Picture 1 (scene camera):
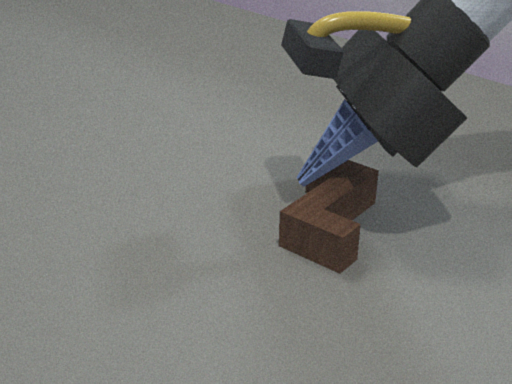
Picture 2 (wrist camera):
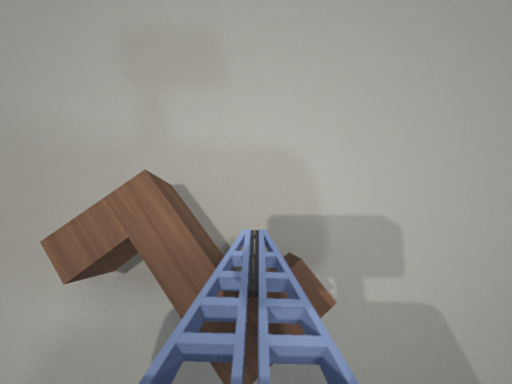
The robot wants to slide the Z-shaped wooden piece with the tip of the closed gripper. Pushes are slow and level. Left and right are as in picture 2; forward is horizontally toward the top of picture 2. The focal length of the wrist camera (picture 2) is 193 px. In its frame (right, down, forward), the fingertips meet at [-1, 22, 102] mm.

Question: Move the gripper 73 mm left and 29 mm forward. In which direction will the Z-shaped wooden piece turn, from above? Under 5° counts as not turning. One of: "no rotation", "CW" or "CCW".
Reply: CCW
